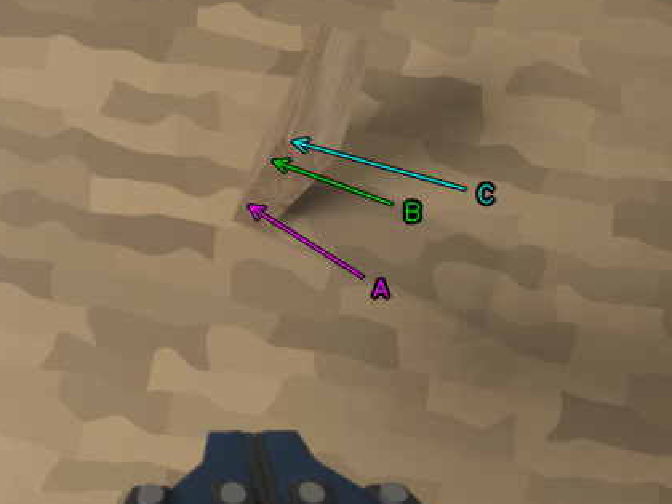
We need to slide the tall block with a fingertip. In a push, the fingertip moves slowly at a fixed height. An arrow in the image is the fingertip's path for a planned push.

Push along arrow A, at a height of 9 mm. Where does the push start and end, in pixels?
From [362, 276] to [250, 206]

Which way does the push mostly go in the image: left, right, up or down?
left

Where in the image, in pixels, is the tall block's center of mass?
[286, 152]

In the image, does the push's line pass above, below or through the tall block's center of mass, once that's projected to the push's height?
Below it

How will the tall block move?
It slides, and turns clockwise by about 60° (seen from above).
